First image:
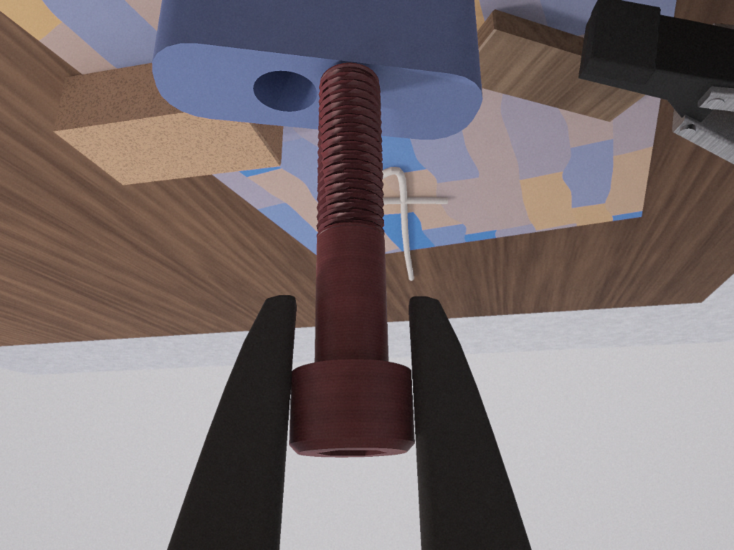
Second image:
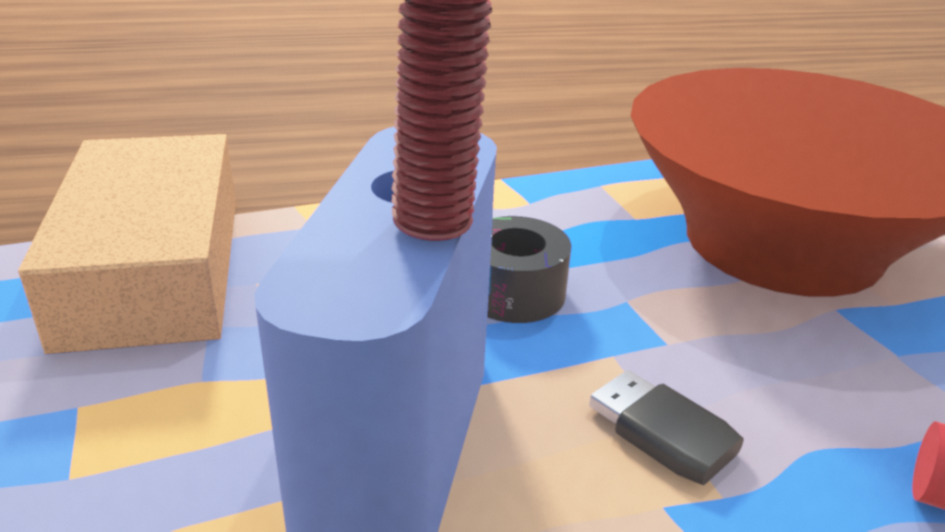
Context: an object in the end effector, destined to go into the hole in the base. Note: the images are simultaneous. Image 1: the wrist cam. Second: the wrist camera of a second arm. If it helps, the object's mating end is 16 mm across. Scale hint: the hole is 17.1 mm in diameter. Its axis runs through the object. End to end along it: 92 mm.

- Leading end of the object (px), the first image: [349, 83]
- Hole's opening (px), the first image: [285, 92]
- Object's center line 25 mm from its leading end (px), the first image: [350, 165]
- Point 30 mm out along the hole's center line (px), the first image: [279, 191]
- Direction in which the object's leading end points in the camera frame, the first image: [-0.02, -0.92, 0.38]
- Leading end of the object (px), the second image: [432, 221]
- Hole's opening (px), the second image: [411, 186]
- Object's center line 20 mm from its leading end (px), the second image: [438, 125]
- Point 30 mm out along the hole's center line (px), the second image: [410, 47]
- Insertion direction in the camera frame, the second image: [-0.03, 0.84, 0.54]
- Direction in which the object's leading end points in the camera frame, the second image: [-0.08, 0.83, 0.55]
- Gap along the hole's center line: 2 mm
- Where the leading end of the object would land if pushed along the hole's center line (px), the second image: [432, 228]
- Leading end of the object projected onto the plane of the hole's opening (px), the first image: [349, 78]
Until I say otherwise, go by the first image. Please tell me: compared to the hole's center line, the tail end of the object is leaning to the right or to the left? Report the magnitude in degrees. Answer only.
Right, 0.7 deg
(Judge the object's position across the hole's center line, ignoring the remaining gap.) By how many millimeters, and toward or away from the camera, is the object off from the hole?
8 mm toward the camera.
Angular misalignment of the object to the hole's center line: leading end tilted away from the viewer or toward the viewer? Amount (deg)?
Away, 2.8 deg
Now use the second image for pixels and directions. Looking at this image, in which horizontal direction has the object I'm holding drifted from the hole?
To the right.
